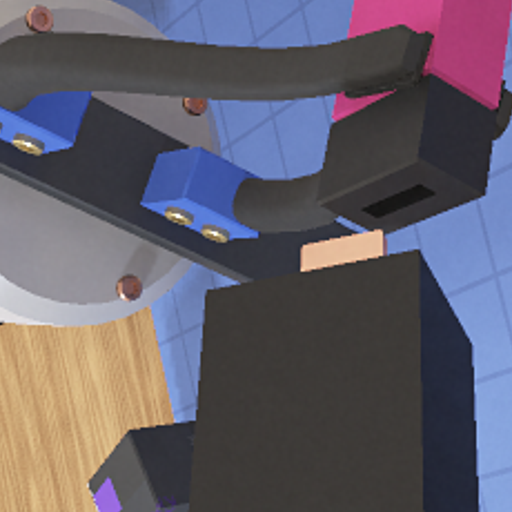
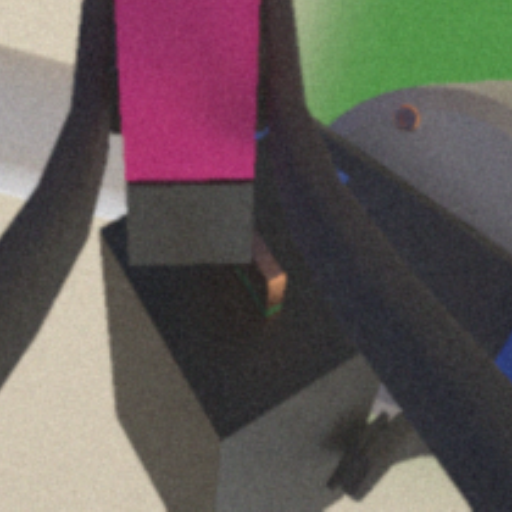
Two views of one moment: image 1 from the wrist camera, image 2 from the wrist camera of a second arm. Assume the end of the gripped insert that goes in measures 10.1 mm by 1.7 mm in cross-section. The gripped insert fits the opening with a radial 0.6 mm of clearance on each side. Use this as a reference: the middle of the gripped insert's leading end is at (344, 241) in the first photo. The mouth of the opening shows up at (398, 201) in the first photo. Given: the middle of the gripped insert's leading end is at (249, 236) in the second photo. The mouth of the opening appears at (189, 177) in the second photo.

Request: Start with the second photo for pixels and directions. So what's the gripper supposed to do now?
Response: Swing the gripped insert's tail end 12° towards the camera, pivoting on its tip. Twist it 30° counterclockwise, as seen from its tail end. Move the gripped insert 5.8 mm left and 1.1 mm away from the camera. Then slide it straight in.
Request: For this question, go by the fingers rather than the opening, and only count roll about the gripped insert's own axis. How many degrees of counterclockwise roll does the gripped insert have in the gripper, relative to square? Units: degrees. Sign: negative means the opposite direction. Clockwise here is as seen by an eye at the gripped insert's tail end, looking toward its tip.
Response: 21
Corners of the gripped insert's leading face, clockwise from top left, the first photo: (304, 245), (380, 229), (385, 237), (309, 252)
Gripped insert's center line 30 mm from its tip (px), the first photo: (340, 473)
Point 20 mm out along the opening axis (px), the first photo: (372, 354)
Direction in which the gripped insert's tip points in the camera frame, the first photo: [0.01, -0.86, 0.52]
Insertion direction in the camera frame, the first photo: [0.16, -0.92, 0.37]
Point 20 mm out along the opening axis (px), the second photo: (190, 299)
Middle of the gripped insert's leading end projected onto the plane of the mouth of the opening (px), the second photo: (250, 188)
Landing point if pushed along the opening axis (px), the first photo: (354, 185)
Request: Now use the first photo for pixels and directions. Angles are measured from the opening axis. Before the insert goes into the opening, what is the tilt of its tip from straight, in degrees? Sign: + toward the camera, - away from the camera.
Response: -10°
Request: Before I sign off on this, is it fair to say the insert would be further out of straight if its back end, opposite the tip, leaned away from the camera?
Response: No
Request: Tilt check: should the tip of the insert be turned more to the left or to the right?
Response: right
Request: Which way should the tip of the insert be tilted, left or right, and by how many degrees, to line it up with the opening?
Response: Right, 8 degrees
